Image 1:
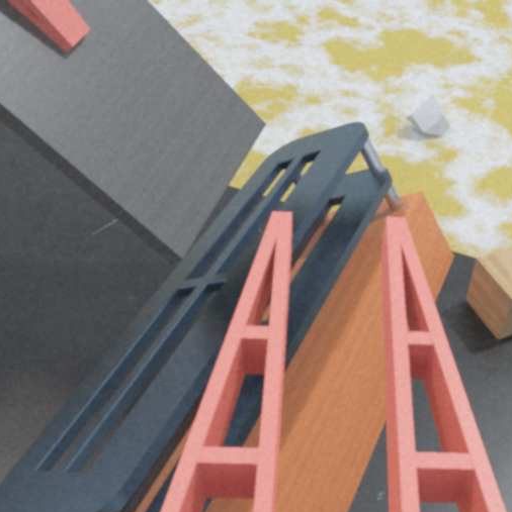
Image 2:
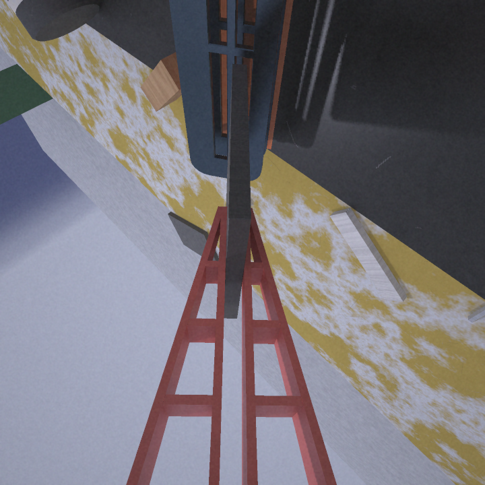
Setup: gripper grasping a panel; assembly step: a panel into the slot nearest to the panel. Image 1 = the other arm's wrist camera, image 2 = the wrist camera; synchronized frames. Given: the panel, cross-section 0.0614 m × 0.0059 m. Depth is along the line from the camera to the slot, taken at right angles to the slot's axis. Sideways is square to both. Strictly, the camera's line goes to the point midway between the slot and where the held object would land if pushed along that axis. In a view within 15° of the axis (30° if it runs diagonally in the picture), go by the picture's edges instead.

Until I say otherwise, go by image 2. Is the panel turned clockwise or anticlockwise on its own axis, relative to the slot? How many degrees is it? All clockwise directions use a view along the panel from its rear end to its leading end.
1° clockwise
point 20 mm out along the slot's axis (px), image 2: [233, 146]
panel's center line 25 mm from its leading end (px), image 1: [160, 130]
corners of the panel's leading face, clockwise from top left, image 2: [232, 63], [246, 64], [237, 177], [227, 176]
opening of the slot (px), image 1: [244, 213]
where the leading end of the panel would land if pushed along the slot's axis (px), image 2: [240, 113]
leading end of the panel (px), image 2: [235, 129]

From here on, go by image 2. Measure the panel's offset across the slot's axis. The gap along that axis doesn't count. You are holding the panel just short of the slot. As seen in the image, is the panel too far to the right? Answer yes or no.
No

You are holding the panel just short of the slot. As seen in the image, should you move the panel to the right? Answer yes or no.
Yes

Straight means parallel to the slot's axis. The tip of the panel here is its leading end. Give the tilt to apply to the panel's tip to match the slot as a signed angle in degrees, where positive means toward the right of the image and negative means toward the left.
+10°

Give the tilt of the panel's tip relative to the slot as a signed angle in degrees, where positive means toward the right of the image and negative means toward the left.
-10°
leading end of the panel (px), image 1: [222, 189]
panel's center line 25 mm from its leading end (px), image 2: [235, 163]
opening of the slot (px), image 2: [241, 118]
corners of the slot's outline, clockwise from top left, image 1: [277, 162], [294, 157], [203, 276], [185, 279]

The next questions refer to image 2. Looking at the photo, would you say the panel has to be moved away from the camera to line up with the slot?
Yes

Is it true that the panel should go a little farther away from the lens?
Yes
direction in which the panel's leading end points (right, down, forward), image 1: [0.64, 0.62, 0.46]

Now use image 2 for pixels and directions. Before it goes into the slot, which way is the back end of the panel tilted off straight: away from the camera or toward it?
The back end is tilted 9° toward the camera.

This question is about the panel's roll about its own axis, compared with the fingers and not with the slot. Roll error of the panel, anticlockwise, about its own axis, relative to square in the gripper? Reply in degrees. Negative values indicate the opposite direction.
0
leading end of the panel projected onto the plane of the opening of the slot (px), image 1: [242, 218]
